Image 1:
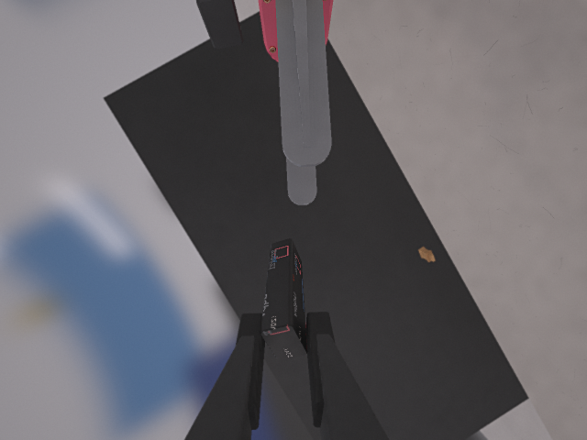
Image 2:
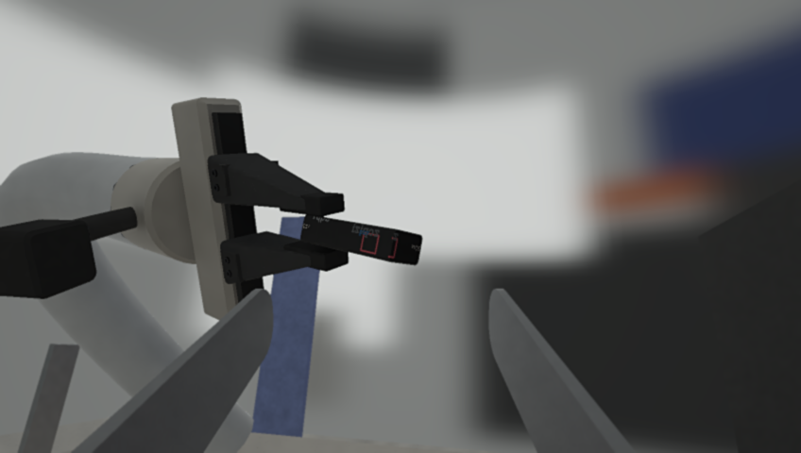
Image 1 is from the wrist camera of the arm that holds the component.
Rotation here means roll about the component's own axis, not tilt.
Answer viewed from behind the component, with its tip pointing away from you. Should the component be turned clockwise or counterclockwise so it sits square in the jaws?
Clockwise

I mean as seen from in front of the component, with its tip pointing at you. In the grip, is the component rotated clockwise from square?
Yes

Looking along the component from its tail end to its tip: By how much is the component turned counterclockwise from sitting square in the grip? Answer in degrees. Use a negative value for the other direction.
20

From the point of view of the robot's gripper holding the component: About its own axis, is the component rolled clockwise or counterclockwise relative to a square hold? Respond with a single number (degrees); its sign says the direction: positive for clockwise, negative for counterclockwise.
-20
